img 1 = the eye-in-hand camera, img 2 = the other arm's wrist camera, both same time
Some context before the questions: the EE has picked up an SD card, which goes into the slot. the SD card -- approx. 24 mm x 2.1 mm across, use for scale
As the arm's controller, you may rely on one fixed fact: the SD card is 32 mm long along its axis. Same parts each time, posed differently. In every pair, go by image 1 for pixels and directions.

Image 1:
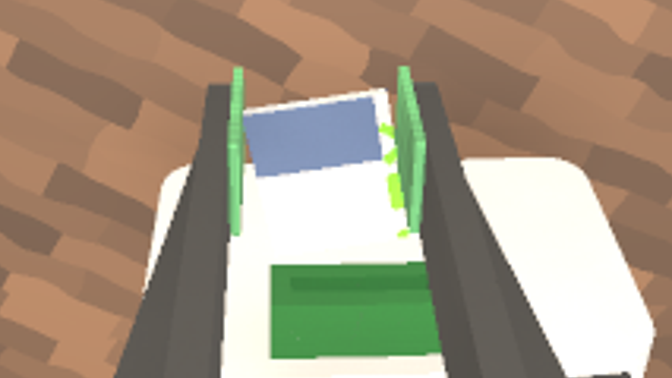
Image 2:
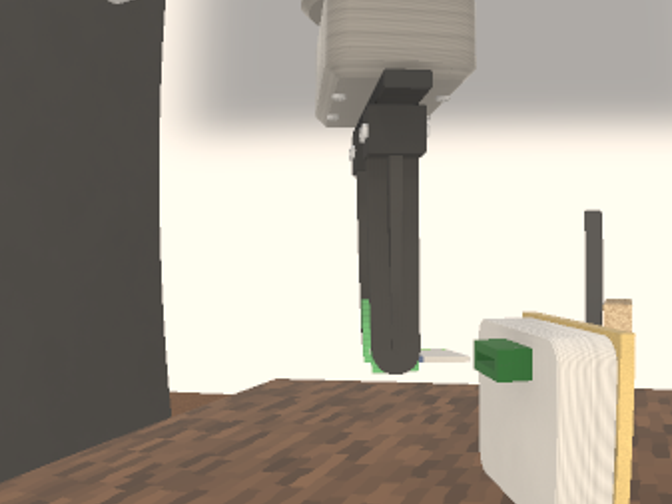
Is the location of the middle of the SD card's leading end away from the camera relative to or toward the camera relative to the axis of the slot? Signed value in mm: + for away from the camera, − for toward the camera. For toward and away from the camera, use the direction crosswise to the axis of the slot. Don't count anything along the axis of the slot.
-3.5

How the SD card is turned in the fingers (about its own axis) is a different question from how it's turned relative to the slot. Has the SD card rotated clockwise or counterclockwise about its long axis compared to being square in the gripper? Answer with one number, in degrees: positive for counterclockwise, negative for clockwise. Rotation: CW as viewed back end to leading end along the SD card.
0

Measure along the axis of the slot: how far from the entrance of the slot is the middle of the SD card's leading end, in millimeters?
12.3 mm

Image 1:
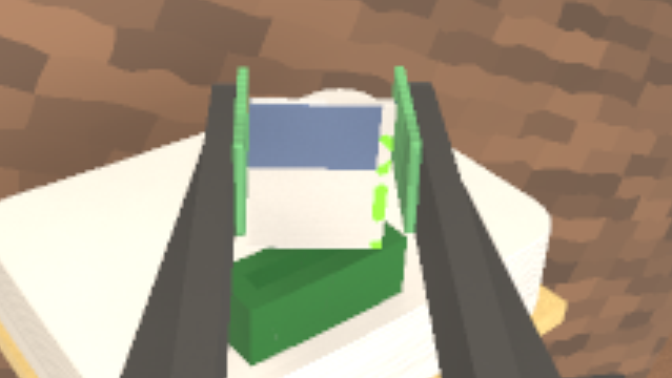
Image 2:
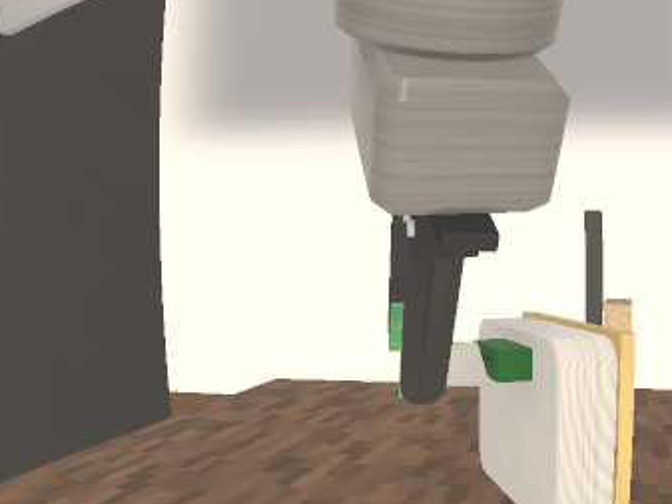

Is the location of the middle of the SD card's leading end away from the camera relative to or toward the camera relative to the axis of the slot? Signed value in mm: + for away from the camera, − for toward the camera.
2.3

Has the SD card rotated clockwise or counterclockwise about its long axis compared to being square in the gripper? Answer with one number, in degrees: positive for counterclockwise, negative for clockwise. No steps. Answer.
0

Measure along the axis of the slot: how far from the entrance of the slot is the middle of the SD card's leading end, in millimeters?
0.4 mm

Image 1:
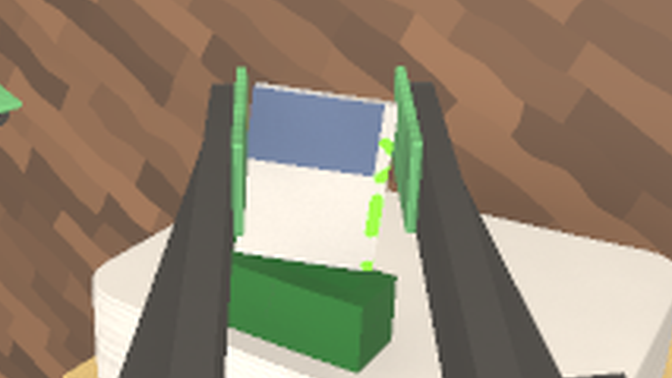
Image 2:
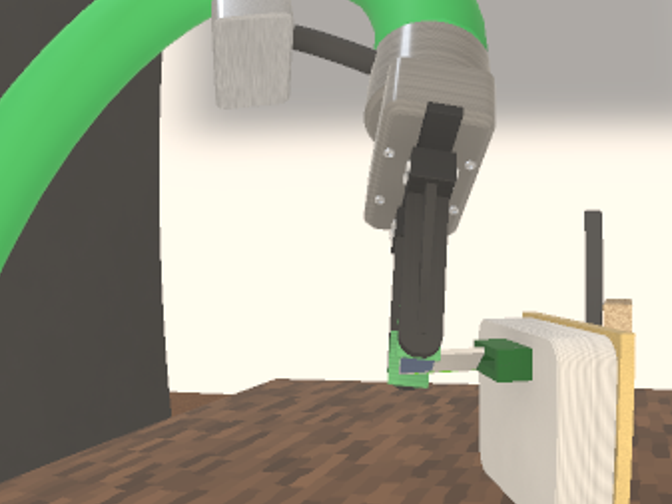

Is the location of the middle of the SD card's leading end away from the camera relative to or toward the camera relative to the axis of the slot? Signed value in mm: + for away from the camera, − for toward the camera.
-1.1

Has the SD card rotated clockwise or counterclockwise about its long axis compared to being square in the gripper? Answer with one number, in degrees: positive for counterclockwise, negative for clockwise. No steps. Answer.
-7

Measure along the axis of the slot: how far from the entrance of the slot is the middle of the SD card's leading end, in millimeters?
1.6 mm
